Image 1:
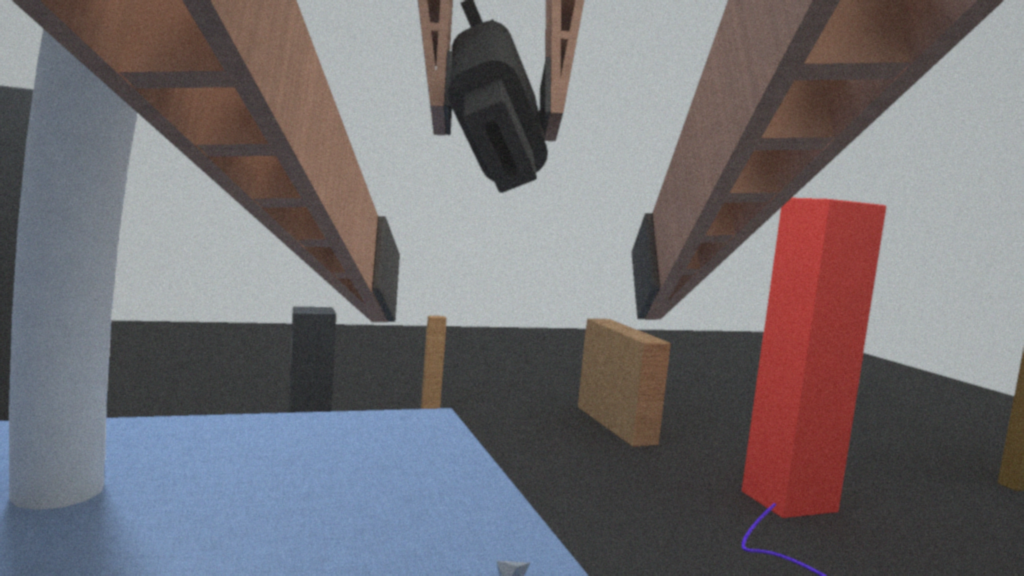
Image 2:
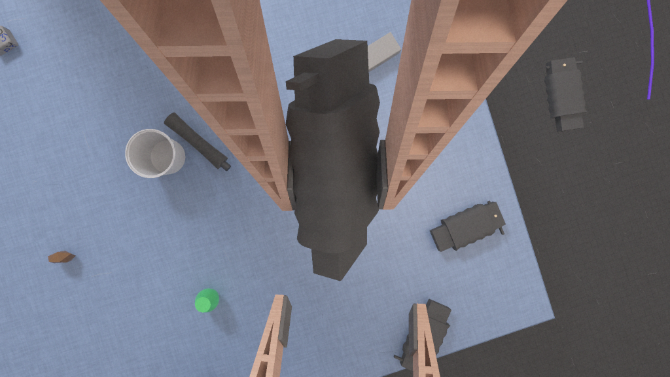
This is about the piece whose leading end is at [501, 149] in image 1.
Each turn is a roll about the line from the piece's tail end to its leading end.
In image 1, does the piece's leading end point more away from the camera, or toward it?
toward
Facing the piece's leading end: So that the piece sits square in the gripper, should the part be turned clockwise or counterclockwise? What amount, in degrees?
26 deg clockwise
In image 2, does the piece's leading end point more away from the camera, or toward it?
away
